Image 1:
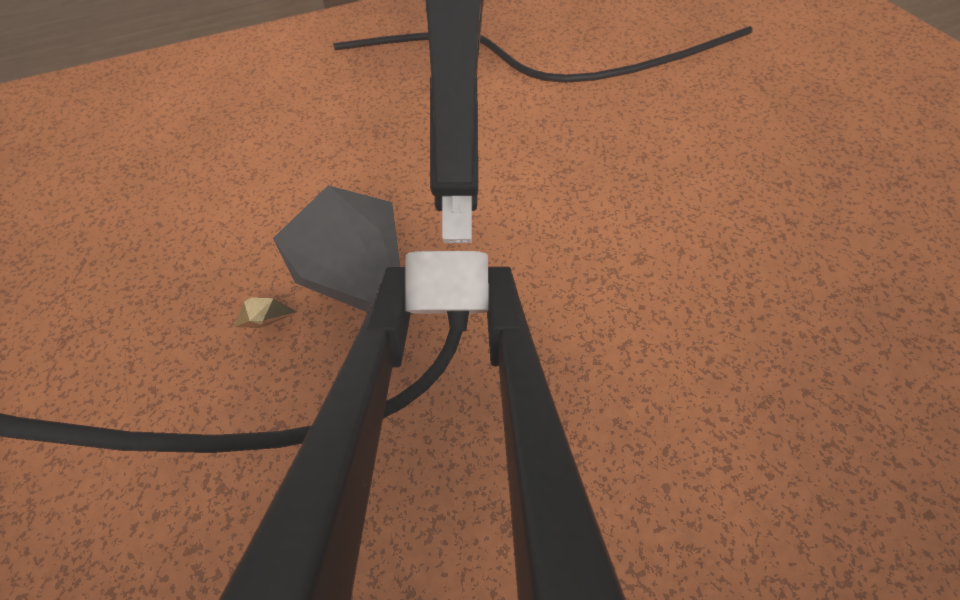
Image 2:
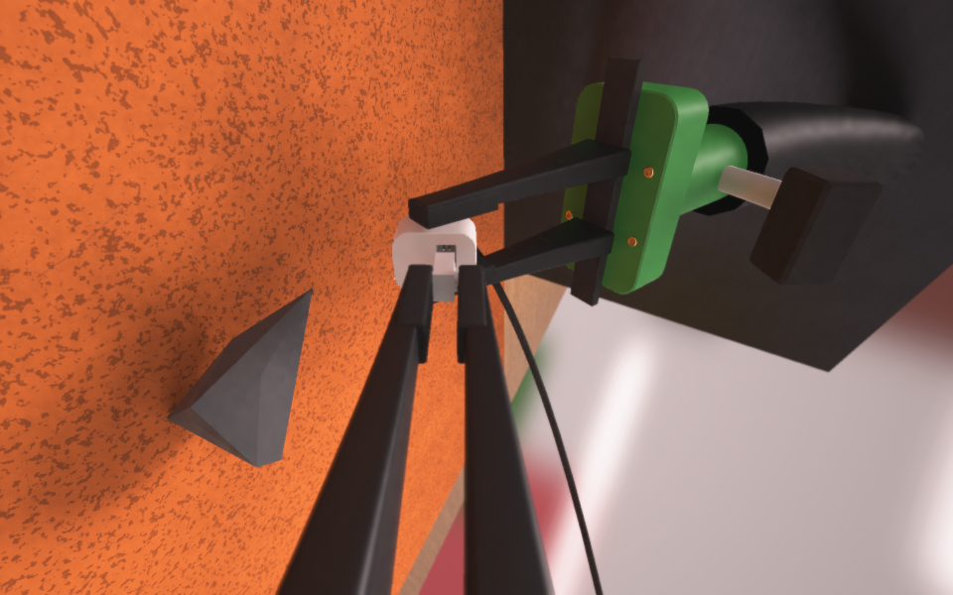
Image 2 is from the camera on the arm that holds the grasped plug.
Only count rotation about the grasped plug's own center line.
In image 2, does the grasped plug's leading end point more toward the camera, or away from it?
away
